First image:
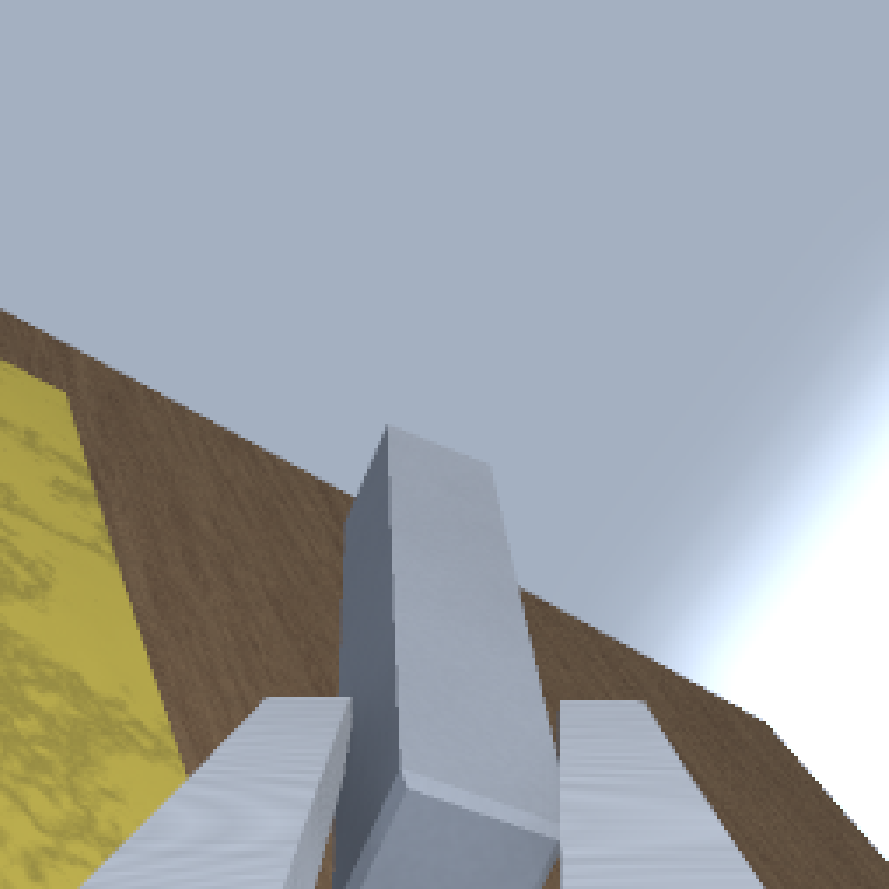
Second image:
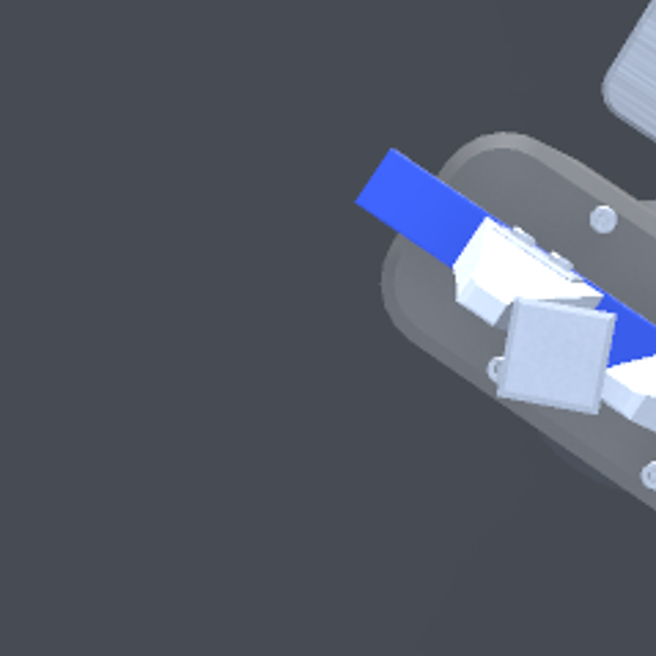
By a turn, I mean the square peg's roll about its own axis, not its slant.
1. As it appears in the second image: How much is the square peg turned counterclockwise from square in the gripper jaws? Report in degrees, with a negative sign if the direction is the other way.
24
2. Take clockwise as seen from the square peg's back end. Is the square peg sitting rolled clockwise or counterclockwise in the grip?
clockwise
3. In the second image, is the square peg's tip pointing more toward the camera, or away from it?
toward
